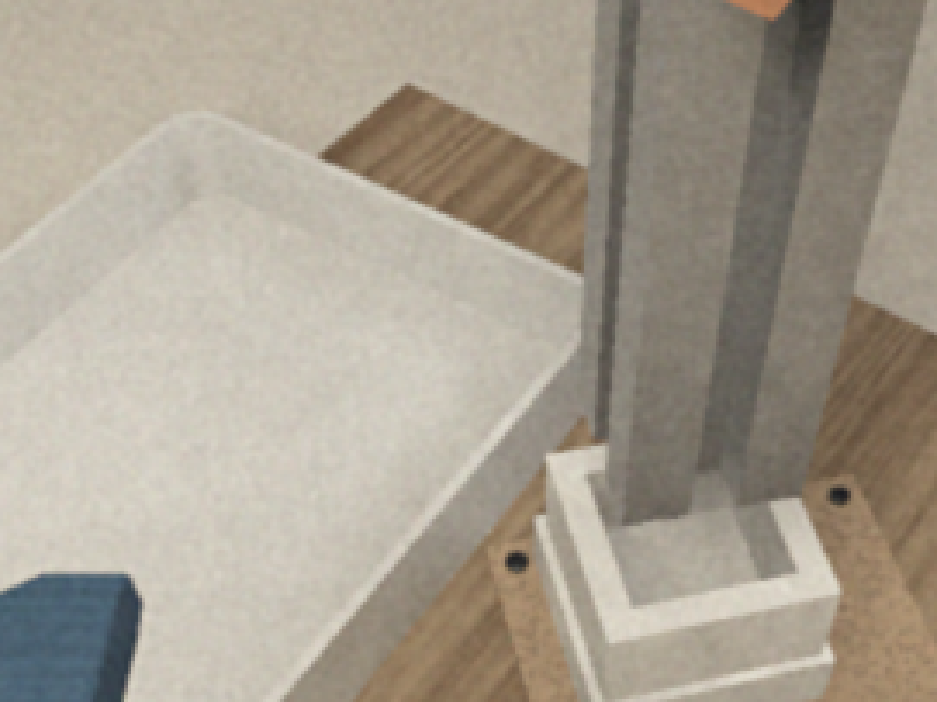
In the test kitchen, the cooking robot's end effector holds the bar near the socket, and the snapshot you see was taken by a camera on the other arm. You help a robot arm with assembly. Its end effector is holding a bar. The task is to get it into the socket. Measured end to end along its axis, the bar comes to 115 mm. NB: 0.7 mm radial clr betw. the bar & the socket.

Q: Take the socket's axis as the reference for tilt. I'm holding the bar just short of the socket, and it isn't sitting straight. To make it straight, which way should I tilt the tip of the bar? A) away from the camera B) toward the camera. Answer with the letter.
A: A
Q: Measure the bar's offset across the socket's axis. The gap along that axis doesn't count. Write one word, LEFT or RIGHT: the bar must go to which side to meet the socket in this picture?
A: RIGHT
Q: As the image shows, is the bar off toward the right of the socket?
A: No
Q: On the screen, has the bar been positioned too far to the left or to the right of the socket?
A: It has been positioned too far to the left.
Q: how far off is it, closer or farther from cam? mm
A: closer, 4.2 mm
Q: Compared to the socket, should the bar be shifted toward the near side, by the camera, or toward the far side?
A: Toward the far side, 4.2 mm.
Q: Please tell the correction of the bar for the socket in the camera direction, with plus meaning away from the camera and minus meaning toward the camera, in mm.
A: +4.2 mm
